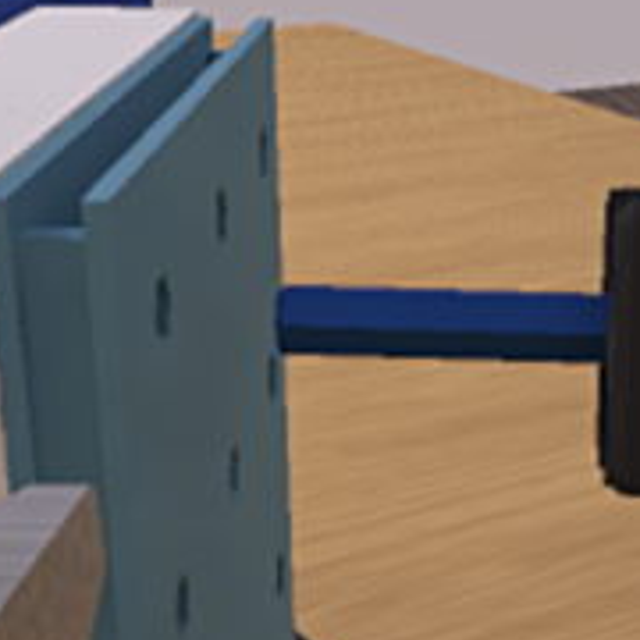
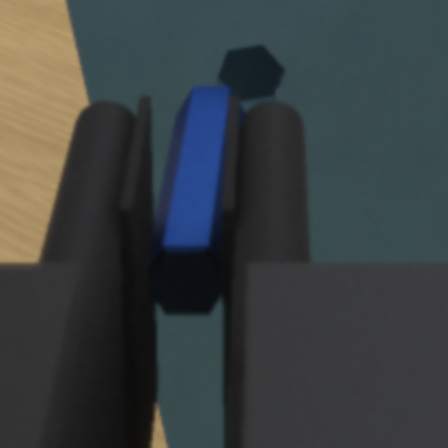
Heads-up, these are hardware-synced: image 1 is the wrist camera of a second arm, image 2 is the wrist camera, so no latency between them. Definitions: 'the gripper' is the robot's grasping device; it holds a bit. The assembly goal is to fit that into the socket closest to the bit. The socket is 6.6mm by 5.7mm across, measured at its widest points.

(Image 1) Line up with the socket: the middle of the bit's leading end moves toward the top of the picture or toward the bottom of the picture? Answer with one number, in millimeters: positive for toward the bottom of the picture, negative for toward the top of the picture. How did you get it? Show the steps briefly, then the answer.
Tip at [279, 319], socket at [162, 310]
Gap along the axis ≈ 10.4 mm
Pushed straight in, it lands at [154, 316]
Its miss has a component of 6.1 px toward the bottom of the picture
Scale that way ≈ 12.0 px/mm
Offset = 6.1 / 12.0 = 0.5 mm
So: -0.5
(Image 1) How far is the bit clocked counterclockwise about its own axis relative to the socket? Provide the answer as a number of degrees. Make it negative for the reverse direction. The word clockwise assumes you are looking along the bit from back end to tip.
-10
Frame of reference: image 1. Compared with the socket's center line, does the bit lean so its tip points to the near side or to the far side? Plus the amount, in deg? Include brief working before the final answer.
If it were straight, the bit would be seen about 82° from end-on
It's seen about 81° from end-on
Its back end leans 82 - 81 = 1° to the near side, so its tip points to the far side
So: 1° to the far side
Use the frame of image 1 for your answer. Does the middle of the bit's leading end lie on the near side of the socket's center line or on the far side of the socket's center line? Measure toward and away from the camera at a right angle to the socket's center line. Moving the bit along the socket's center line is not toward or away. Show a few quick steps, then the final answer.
Image 1: tip at [279, 319], socket at [162, 310]
Image 2: tip at [212, 115], socket at [250, 76]
Let g be the gap along the axis, d the offset away from image 1's camera, and s the offset downward in image 1
s ≈ 0.5 mm
In image 1 it looks 9.5 mm out along the axis: 0.98 g + 0.21 d = 9.5
In image 2 it looks -3.1 mm across the axis (right is positive): 1.0 d - 0.09 s = -3.1
Solving: g = 10.3 mm, d = -3.1 mm
So: Near side
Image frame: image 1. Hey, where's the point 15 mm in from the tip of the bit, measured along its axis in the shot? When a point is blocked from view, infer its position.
[460, 324]
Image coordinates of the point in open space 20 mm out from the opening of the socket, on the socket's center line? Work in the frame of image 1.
[398, 316]
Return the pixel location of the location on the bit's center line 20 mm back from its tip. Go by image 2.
[198, 202]
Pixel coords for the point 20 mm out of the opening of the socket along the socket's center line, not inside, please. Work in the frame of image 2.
[245, 154]
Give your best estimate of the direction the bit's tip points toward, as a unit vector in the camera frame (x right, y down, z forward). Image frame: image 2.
[0.03, -0.41, 0.91]
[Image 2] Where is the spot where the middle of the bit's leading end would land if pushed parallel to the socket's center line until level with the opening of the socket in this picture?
[216, 77]
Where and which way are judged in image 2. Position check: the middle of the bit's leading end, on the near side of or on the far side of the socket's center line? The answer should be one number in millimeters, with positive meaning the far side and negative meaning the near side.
0.3
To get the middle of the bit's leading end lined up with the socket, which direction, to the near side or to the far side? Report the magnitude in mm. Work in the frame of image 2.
0.3 mm to the near side
